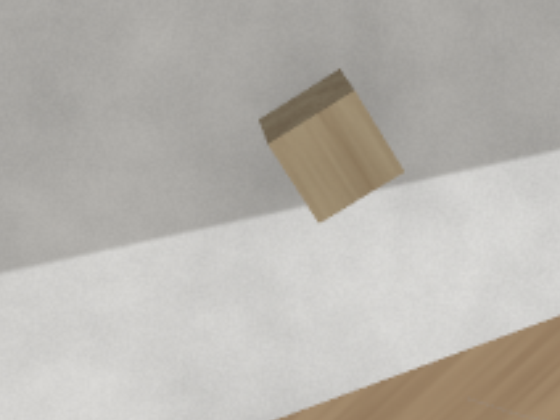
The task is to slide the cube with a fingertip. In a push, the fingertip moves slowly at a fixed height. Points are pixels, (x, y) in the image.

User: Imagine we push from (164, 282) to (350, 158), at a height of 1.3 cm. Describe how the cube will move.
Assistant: It slides, and turns counterclockwise by about 60° (seen from above).
